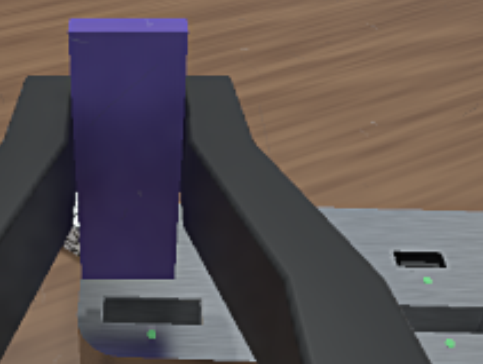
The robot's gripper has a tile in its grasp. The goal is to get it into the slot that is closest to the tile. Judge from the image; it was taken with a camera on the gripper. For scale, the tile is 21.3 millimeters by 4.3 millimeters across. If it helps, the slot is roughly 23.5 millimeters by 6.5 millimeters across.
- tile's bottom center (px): (128, 272)
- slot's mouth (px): (152, 310)
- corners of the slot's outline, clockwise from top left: (103, 297), (200, 300), (202, 324), (102, 321)
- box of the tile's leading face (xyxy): [81, 264, 174, 280]
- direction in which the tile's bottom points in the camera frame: [0.00, 0.83, 0.55]
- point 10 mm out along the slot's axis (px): (152, 283)
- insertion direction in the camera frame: [0.00, 0.83, 0.55]
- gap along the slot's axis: 12.7 mm
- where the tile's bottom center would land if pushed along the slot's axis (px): (128, 306)
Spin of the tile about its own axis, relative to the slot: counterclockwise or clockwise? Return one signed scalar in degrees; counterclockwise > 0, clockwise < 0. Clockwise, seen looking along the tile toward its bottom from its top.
+2
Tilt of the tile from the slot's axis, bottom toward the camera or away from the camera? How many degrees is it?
0°
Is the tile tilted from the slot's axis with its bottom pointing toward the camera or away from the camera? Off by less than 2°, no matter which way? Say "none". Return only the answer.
none
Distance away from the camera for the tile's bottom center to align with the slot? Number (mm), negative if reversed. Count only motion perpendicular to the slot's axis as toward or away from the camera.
-0.9
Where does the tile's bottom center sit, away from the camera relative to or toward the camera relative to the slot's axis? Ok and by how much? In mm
away, 0.9 mm
